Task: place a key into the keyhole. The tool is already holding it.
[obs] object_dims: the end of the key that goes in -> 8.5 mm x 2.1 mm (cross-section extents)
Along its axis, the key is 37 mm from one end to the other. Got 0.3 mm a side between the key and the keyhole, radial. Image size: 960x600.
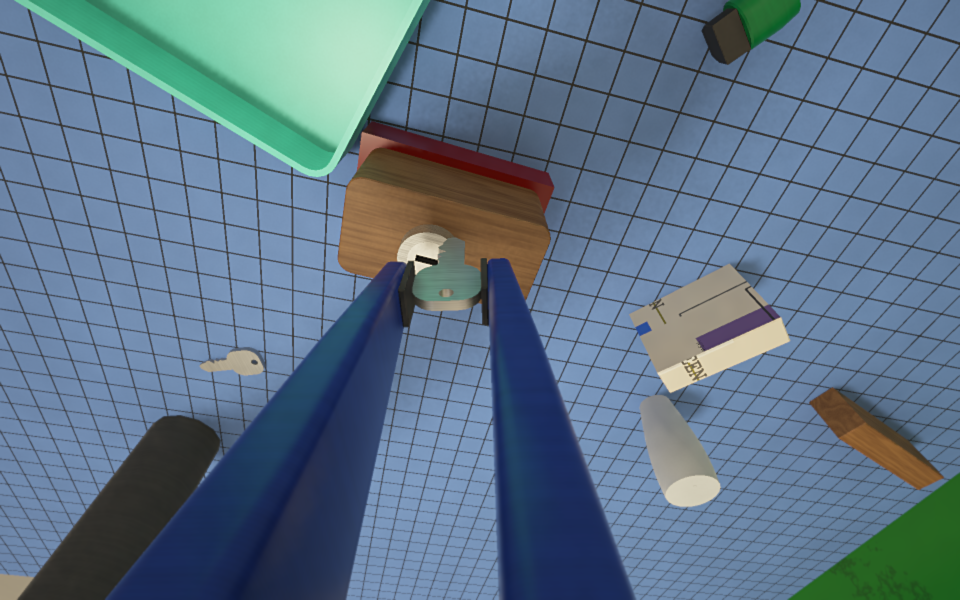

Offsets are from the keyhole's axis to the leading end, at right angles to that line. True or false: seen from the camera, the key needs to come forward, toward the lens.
False
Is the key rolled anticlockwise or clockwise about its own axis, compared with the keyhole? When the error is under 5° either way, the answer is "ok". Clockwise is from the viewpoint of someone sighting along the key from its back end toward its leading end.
anticlockwise
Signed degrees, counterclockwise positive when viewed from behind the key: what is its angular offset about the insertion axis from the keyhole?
+18
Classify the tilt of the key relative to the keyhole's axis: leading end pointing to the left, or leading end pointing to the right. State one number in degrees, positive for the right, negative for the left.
0
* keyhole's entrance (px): (428, 260)
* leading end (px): (452, 240)
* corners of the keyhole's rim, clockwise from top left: (416, 254), (441, 260), (440, 267), (414, 260)
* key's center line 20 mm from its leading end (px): (449, 272)
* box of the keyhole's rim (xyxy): [414, 254, 441, 267]
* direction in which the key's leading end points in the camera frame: [-0.01, -0.57, 0.82]
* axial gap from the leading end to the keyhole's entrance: 3.8 mm
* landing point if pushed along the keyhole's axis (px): (452, 235)
